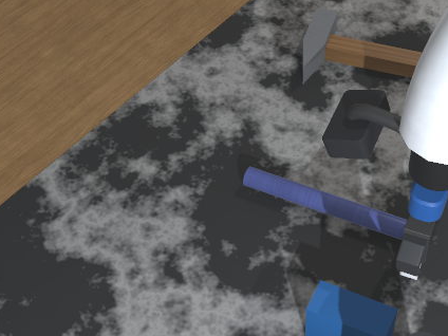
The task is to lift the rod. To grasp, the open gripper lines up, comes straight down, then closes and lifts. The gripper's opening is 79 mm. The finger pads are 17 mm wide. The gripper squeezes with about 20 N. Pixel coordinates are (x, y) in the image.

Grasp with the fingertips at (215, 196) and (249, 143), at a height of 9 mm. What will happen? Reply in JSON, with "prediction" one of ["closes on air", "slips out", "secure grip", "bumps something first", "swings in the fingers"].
{"prediction": "closes on air"}
